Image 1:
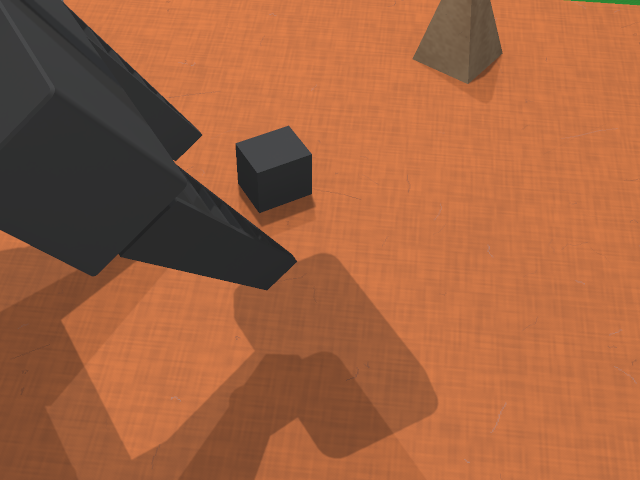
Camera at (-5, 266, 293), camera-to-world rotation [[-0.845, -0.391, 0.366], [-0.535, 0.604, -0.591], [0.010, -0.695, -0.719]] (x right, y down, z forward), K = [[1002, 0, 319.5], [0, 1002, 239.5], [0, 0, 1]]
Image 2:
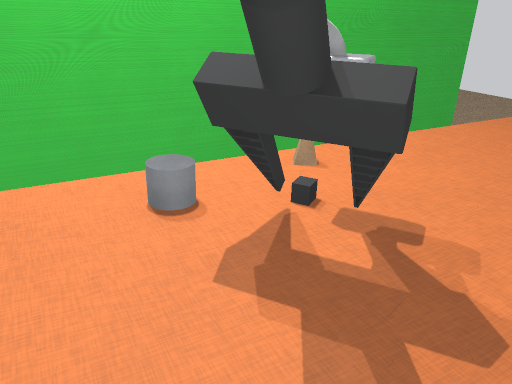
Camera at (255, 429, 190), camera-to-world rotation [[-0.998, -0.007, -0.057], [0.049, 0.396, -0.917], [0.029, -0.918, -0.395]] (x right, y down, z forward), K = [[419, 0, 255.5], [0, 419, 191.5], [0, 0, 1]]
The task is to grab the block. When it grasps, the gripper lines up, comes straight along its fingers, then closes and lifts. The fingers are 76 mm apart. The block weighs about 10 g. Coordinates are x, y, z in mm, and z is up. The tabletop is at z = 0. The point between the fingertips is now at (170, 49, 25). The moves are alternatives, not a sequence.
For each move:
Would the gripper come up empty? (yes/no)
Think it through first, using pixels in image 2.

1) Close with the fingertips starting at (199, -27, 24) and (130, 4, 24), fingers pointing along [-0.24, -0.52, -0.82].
Open fingertips: (280, 167) and (346, 178)
Their height above the table: 24 mm
Way in: clear.
Between the pads: nothing. They close 2 mm to the side of it.
Answer: yes

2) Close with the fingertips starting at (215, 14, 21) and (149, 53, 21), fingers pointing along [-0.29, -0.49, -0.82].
Open fingertips: (270, 183) and (338, 198)
Their height above the table: 21 mm
Way in: clear.
Between the pads: nothing. They close 6 mm short of it.
Answer: yes
